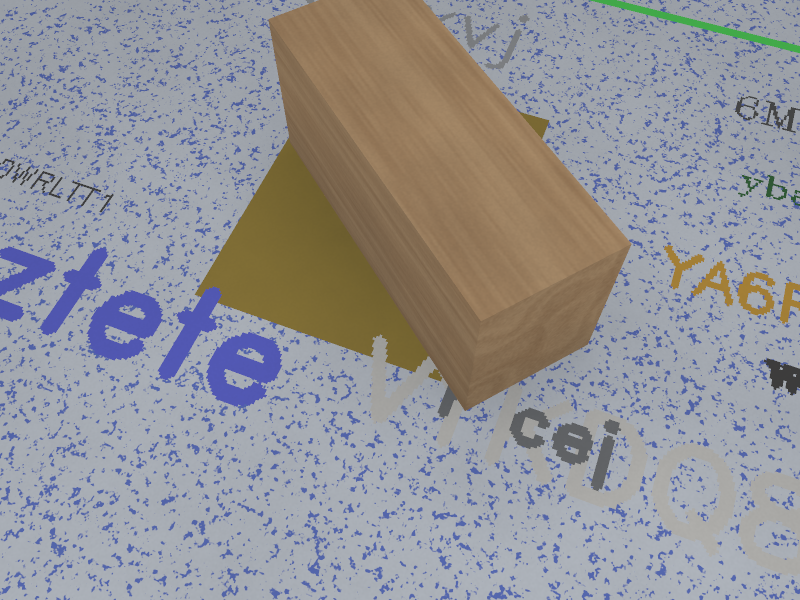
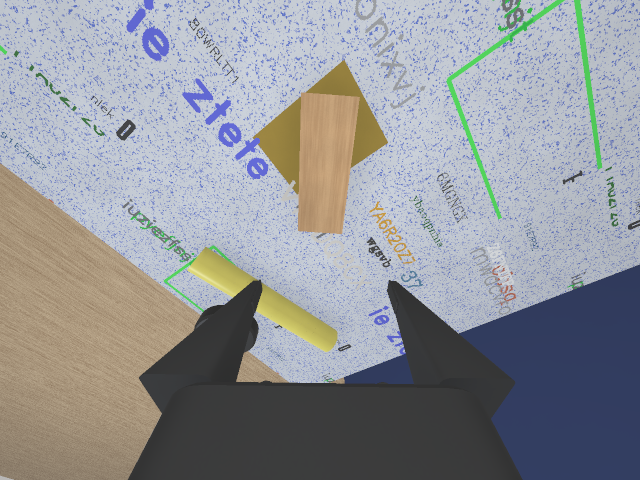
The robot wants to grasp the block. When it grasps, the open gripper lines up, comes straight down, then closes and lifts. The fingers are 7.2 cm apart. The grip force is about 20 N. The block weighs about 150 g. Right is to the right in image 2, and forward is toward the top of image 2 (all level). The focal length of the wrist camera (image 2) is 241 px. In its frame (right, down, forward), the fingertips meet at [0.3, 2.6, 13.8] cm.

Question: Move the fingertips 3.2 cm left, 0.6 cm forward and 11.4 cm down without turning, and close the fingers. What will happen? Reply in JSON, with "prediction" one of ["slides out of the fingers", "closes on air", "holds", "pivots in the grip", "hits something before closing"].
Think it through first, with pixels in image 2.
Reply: Open fingertips: [254, 202] and [328, 202]
Their height above the table: 3.2 cm
Way in: a finger hits the block at [329, 214].
Answer: {"prediction": "hits something before closing"}

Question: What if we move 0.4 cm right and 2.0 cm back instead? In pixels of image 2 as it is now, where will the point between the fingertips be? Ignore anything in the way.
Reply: [331, 310]

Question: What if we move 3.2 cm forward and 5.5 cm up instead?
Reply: [325, 324]
